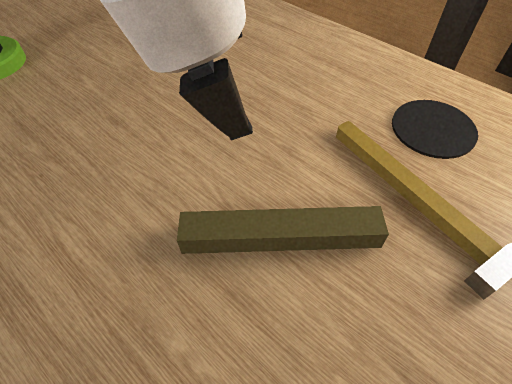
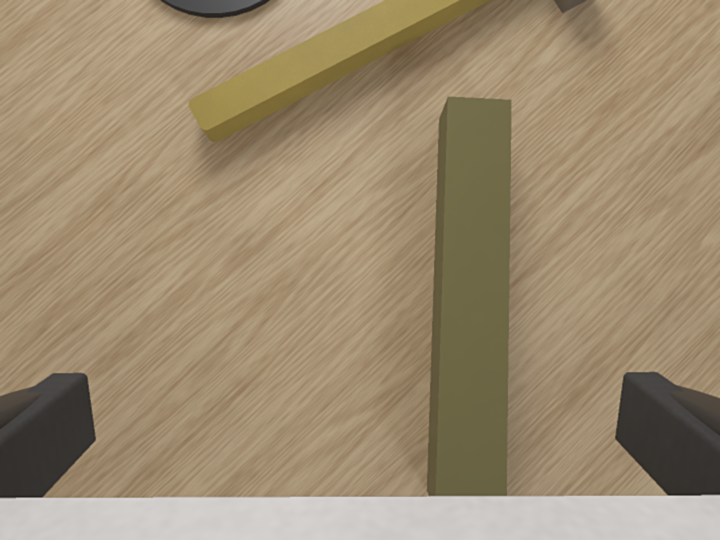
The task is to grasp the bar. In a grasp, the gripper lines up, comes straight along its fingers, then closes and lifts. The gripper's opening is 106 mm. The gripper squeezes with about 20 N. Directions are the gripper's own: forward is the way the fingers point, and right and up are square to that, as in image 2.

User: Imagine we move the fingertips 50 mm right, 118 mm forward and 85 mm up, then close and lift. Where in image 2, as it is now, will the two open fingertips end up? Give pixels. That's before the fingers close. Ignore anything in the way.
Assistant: (349, 68) and (611, 69)

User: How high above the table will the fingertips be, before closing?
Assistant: 61 mm

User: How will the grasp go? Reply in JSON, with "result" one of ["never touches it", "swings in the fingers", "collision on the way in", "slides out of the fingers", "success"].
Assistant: {"result": "never touches it"}

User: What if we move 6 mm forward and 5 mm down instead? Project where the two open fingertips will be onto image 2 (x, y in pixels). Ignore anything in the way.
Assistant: (110, 416) and (601, 415)

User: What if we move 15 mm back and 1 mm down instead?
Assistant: (46, 458) and (663, 456)

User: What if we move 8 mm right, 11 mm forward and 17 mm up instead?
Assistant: (145, 310) and (635, 309)

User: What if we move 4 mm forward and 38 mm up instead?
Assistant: (78, 215) and (632, 215)

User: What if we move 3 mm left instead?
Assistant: (79, 407) and (604, 406)

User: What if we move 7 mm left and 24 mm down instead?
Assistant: (71, 510) and (569, 508)

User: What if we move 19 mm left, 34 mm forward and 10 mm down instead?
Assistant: (96, 377) and (480, 376)
